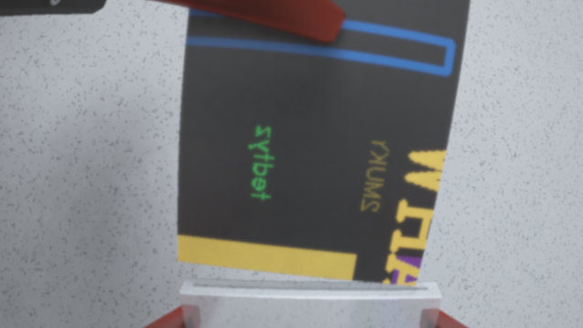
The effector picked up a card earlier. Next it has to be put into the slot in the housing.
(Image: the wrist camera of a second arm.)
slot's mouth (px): (310, 288)
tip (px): (297, 274)
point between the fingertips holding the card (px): (337, 30)
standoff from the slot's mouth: 3.7 mm
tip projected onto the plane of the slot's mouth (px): (297, 288)
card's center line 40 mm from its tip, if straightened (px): (298, 88)

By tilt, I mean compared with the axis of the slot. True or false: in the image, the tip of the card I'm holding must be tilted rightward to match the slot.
True

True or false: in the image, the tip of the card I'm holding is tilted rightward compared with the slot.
False

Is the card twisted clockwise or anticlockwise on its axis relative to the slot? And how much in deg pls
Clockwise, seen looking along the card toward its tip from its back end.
anticlockwise, 1°

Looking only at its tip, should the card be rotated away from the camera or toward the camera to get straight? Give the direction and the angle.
Away from the camera, 3°

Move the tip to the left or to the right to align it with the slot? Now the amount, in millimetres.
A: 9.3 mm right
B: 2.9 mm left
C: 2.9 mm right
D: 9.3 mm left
C
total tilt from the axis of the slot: 7°
